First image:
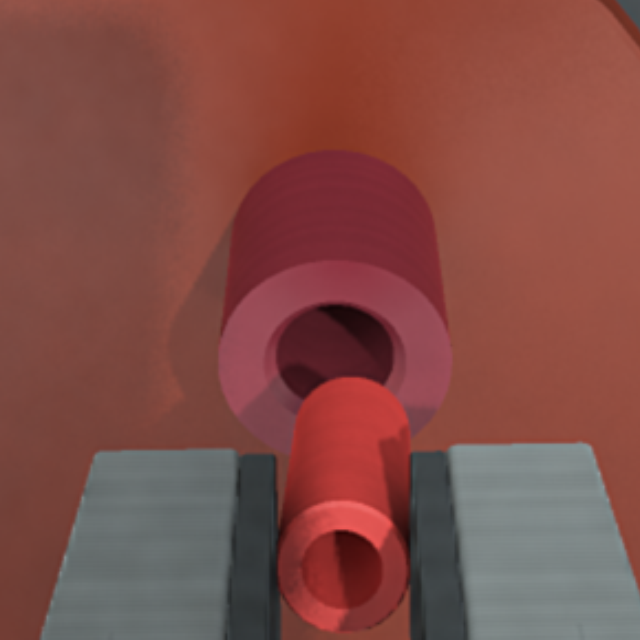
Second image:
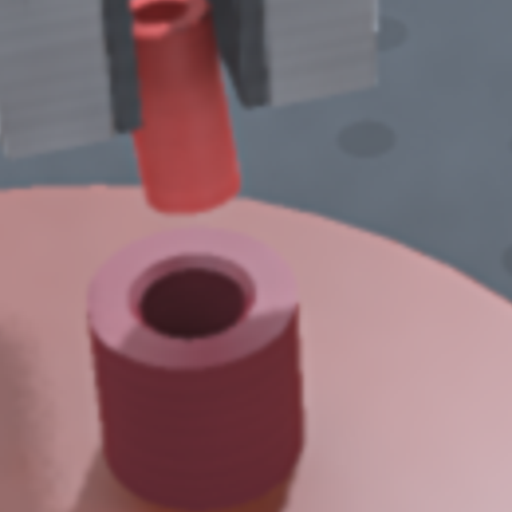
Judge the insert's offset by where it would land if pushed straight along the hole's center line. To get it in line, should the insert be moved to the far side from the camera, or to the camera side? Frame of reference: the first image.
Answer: To the far side from the camera, 1.6 mm.
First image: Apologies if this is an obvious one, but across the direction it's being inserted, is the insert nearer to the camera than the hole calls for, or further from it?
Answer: nearer
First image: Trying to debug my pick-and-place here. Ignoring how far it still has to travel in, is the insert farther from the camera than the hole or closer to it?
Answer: Closer
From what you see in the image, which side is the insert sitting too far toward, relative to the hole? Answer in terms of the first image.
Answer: The right
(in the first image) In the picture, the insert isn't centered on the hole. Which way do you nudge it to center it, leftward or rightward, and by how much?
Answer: Leftward, 1.1 mm
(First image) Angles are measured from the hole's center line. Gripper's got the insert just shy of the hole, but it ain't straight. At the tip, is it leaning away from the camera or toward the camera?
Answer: Away
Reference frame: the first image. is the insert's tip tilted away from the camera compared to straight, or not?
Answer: yes
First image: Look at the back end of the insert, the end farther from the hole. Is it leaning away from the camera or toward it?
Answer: Toward it
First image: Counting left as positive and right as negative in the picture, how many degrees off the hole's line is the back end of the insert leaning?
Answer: 3°
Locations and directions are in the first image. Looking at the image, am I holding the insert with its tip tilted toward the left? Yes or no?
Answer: No
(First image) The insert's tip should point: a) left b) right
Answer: a
